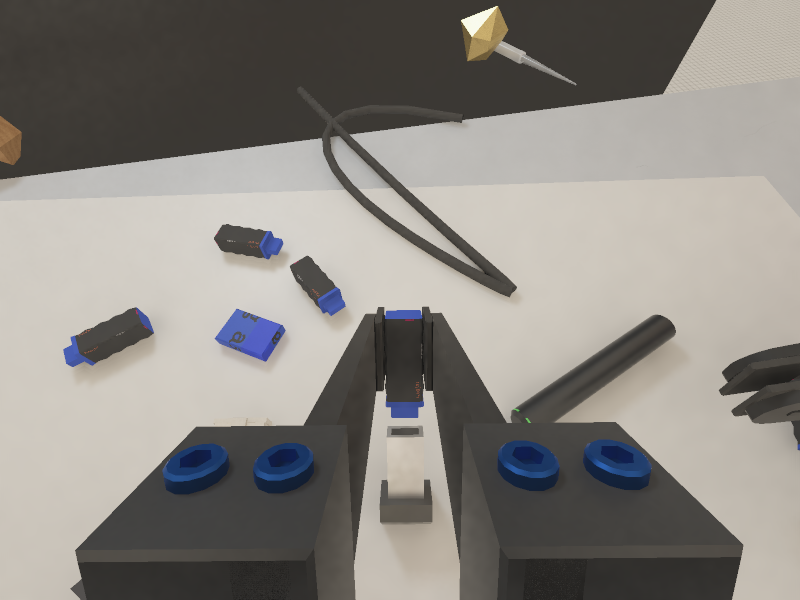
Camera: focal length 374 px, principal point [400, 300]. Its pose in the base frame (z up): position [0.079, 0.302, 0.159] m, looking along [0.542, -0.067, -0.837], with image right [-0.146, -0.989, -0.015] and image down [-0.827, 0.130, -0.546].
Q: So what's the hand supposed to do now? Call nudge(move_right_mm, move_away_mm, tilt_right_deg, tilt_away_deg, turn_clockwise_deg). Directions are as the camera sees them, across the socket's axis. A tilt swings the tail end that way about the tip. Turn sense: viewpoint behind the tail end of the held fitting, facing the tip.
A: nudge(0.0, 0.0, 0, 0, 0)
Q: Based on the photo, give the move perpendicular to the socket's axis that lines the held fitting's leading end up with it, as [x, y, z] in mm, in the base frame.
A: [0.0, 0.0, 0.0]
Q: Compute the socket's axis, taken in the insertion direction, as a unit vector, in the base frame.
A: [-0.69, 0.10, -0.72]
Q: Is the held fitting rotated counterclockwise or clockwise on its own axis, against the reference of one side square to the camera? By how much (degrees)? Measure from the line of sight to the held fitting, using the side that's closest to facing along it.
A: 0°
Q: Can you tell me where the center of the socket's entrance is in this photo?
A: [405, 431]
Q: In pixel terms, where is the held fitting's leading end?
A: [404, 415]
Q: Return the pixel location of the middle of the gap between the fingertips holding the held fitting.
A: [403, 337]
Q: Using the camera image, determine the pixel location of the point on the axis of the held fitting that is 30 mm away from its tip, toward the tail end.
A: [403, 327]
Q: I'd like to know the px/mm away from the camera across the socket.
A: 1.7
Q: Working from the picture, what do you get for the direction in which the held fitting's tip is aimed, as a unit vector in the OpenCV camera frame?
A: [0.02, 0.98, 0.22]
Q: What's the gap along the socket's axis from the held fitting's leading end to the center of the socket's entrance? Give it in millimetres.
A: 5.9 mm
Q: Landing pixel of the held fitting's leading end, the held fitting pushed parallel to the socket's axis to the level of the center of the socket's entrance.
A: [405, 431]
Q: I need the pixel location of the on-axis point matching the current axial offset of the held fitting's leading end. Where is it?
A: [404, 415]
